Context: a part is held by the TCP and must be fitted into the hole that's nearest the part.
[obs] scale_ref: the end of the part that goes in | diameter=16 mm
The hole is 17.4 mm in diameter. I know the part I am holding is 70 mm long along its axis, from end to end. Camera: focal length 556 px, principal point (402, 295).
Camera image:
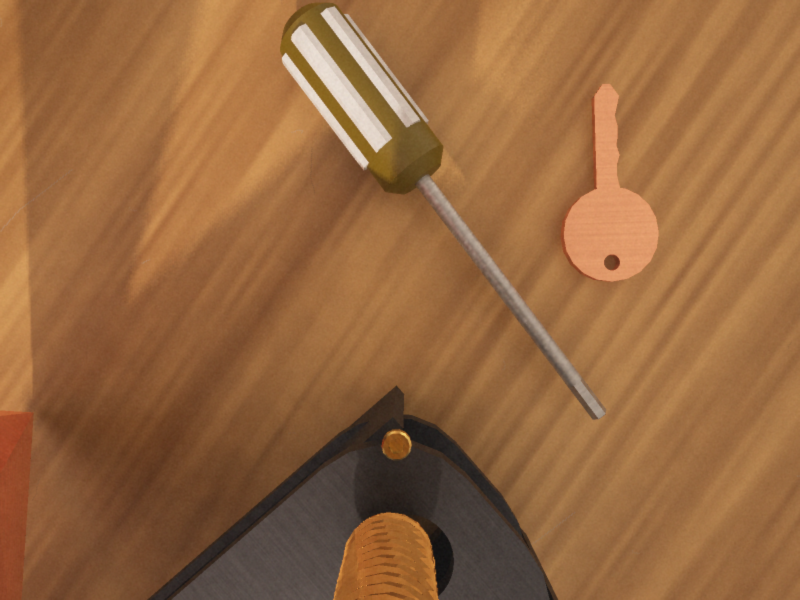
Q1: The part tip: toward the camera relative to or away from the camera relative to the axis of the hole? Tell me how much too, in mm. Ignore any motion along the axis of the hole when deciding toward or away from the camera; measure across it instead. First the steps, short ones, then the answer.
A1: Tip at (389, 555), hole at (406, 561)
Gap along the axis ≈ 3.8 mm
Pushed straight in, it lands at (390, 545)
Its miss has a component of 15.5 px toward the camera
Scale that way ≈ 5.42 px/mm
Offset = 15.5 / 5.42 = 2.9 mm
Final answer: toward, 2.9 mm
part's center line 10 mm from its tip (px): (387, 585)
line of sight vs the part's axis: 26°
